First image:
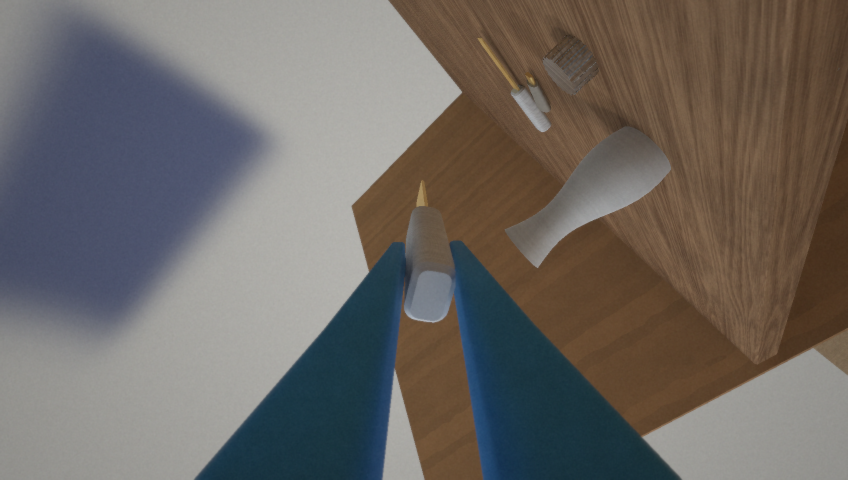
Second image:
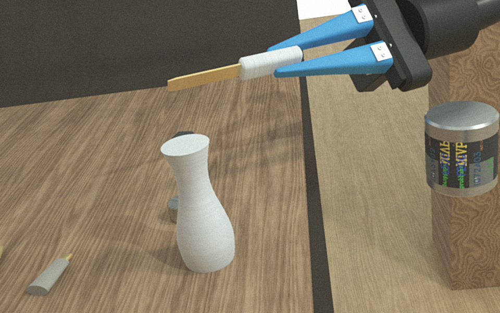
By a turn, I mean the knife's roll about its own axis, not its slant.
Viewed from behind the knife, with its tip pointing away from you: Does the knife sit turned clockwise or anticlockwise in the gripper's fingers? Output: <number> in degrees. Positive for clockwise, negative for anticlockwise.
14.1
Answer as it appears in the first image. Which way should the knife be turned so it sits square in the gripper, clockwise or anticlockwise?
anticlockwise
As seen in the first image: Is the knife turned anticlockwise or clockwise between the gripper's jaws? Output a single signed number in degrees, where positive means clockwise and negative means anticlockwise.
14.1
